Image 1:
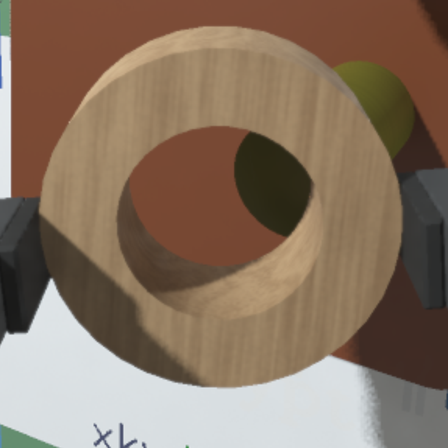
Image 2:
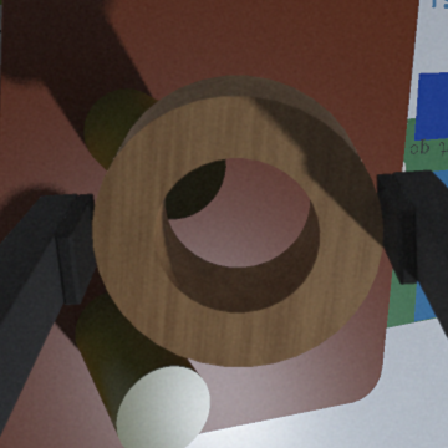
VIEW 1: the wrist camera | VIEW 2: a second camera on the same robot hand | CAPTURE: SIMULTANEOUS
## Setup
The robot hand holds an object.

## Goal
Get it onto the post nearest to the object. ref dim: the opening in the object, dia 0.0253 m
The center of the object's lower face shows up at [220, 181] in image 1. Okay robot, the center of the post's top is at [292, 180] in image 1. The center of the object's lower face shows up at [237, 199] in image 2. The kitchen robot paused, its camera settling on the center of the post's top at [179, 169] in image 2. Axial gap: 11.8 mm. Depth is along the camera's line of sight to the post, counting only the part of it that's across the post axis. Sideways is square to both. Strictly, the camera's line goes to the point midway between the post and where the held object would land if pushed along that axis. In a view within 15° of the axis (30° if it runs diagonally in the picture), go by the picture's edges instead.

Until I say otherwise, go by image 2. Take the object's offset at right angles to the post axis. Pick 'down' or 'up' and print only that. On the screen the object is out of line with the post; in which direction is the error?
down

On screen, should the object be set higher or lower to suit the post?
higher

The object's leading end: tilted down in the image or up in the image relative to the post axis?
up

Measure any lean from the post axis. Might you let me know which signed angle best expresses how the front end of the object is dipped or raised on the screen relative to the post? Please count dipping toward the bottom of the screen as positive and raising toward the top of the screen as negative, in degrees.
-3°

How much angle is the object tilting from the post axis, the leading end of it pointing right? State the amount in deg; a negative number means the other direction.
25

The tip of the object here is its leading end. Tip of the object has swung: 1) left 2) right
2
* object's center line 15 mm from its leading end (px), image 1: [219, 224]
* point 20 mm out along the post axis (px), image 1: [237, 234]
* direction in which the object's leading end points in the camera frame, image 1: [0.03, -0.21, 0.98]
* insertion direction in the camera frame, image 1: [0.45, -0.23, 0.86]
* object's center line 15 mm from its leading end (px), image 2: [236, 236]
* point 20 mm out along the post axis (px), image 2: [222, 201]
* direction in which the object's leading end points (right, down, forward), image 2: [0.03, -0.21, 0.98]
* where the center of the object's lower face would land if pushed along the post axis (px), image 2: [210, 181]
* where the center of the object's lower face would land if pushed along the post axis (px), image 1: [253, 154]

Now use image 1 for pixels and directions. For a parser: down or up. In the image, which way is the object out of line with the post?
up

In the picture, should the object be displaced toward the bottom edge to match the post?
Yes

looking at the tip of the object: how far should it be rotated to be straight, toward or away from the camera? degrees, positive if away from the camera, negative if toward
-20°

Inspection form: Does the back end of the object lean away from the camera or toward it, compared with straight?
The back end leans 20° toward the camera.
